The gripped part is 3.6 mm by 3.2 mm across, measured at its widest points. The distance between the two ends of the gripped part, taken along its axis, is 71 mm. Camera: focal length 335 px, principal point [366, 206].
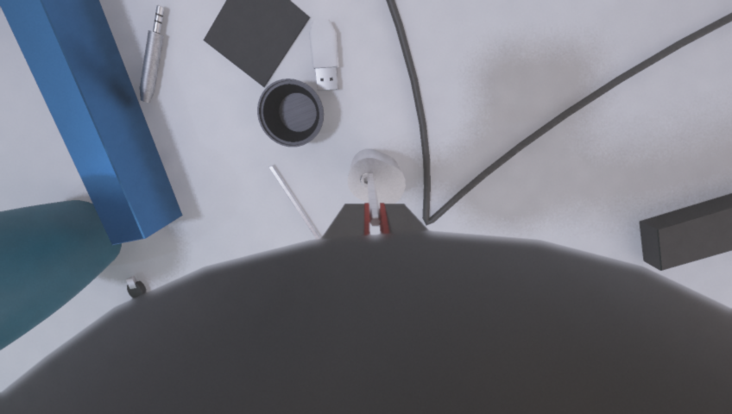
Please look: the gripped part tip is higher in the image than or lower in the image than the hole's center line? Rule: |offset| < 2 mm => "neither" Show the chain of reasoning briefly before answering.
Tip at [370, 176], hole at [367, 180]
Gap along the axis ≈ 2.3 mm
Pushed straight in, it lands at [370, 175]
Its miss has a component of 4.9 px up in the image
Scale that way ≈ 1.86 px/mm
Offset = 4.9 / 1.86 = 2.6 mm
Answer: Higher

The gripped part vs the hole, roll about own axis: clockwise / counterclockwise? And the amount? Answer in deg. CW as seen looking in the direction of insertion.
Hard to tell from this view: probably between 13 deg counterclockwise and 48 deg counterclockwise. A closer look or another angle would help.

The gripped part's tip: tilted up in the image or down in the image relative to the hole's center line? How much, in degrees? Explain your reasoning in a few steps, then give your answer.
Tip at [370, 176]
50 mm back along its center line: [373, 203]
If it were straight, that would be at [372, 204]
The difference has a component of 1.4 px up in the image
At about 2.55 px/mm, that's 1.4 / 2.55 = 0.5 mm
Its back end leans asin(0.5 / 50) = 1° that way, so its tip points down in the image
Answer: 1 deg down
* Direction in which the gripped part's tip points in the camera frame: [-0.01, -0.29, 0.96]
